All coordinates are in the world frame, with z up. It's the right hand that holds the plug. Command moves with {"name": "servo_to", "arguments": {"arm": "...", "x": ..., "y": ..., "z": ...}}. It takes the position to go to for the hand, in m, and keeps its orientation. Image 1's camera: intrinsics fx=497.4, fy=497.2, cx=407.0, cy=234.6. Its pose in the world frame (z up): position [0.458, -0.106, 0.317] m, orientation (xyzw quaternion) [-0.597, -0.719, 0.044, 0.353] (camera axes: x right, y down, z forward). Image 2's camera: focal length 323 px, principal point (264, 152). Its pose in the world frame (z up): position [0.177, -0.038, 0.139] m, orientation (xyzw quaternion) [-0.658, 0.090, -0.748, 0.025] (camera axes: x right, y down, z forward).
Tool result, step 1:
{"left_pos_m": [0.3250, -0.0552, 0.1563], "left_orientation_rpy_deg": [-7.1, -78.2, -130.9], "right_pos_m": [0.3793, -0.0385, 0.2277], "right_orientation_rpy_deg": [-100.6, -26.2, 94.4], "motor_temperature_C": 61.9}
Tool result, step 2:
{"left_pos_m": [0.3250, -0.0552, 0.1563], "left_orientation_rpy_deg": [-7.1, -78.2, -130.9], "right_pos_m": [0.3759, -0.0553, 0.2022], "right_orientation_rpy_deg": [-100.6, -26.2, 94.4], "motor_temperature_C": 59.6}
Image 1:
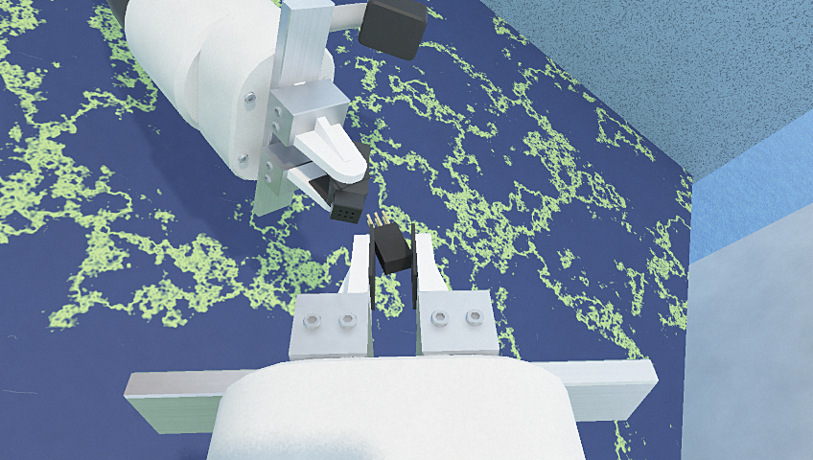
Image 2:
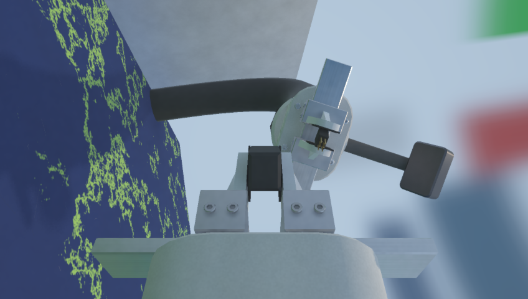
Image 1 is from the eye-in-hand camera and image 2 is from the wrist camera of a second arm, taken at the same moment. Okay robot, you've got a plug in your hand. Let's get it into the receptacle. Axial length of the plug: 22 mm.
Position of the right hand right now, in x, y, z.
[0.3759, -0.0553, 0.2022]
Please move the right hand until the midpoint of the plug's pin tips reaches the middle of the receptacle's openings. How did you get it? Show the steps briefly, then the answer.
Now at [0.3759, -0.0553, 0.2022]
Move by [-0.0257, 0.0018, -0.0381]
x: 0.3759 - 0.0257 = 0.3502
y: -0.0553 + 0.0018 = -0.0535
z: 0.2022 - 0.0381 = 0.1641
So: {"name": "servo_to", "arguments": {"arm": "right", "x": 0.3502, "y": -0.0535, "z": 0.1641}}
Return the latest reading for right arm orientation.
[-100.6, -26.2, 94.4]
